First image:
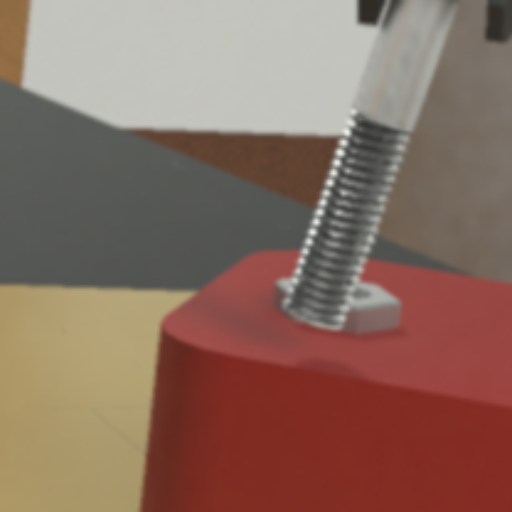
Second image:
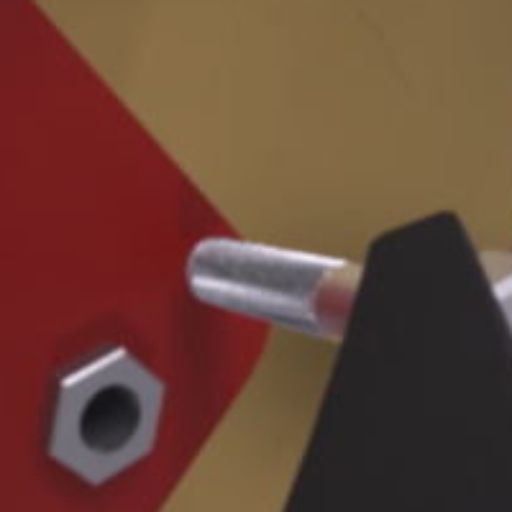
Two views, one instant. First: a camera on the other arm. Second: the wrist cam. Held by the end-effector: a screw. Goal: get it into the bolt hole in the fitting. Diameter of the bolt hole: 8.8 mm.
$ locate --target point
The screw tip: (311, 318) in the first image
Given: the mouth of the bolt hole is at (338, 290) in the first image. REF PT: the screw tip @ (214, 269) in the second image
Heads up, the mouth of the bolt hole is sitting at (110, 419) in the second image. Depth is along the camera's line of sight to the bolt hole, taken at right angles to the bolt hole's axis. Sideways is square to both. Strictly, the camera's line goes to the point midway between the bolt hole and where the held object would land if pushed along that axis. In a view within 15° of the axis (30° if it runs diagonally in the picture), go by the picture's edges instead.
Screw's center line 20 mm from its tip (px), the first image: (366, 163)
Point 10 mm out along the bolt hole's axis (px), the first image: (346, 216)
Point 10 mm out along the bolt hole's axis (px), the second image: (162, 450)
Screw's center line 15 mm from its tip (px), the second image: (283, 287)
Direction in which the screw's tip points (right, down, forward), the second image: [-0.55, -0.09, 0.83]
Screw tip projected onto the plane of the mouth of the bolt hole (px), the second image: (209, 267)
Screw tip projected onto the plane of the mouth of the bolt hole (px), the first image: (310, 325)
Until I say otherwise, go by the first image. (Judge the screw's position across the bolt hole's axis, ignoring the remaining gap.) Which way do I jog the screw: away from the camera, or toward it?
away
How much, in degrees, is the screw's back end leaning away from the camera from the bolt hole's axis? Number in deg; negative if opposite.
0
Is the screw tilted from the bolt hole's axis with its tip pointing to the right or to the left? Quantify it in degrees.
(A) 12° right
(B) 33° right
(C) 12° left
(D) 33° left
C
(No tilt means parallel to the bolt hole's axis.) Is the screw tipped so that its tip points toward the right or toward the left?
Its tip points toward the left.
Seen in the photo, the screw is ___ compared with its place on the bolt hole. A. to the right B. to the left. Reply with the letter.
B
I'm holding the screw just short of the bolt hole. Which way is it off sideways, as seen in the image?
Left.
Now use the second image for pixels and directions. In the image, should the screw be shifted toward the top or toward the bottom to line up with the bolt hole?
Toward the bottom
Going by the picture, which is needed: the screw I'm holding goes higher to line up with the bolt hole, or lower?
lower
